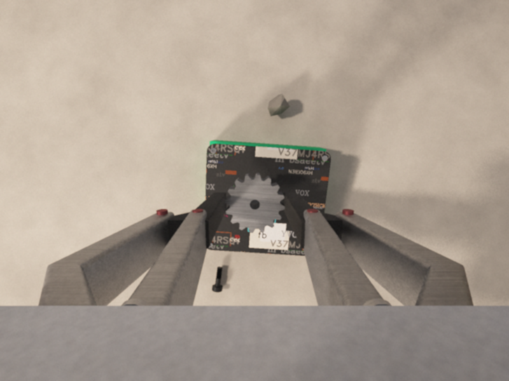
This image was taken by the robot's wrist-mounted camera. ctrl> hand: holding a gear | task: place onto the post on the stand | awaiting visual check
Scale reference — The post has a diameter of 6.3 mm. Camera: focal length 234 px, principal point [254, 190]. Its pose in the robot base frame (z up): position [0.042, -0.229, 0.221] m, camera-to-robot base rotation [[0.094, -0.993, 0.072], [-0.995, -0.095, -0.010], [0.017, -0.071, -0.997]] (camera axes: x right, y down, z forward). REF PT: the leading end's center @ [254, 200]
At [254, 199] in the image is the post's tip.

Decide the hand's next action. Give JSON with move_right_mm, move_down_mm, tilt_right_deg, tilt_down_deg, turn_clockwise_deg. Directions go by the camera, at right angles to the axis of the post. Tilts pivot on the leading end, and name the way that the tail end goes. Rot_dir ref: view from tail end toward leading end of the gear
{"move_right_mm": -0.1, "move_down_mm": 0.0, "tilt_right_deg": 0, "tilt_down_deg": 0, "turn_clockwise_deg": 0}
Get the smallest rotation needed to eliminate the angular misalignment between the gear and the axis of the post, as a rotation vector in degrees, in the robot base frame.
[0, 0, 0]
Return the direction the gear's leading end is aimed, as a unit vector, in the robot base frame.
[0.25, 0.01, -0.97]
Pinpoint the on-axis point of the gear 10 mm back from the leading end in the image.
[254, 204]
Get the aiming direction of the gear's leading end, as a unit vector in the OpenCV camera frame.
[0.00, -0.18, 0.98]
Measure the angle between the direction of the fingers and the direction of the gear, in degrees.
0
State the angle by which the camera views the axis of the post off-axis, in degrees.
13
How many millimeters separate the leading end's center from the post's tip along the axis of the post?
Hard to tell from nearly end-on: about 0 to 11 mm. A side view would help.
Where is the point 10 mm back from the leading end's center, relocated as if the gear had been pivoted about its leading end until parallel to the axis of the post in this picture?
[254, 204]
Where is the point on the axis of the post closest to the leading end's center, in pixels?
[254, 200]
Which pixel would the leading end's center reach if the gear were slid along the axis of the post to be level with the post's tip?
[254, 199]
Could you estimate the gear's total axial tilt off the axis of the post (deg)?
0
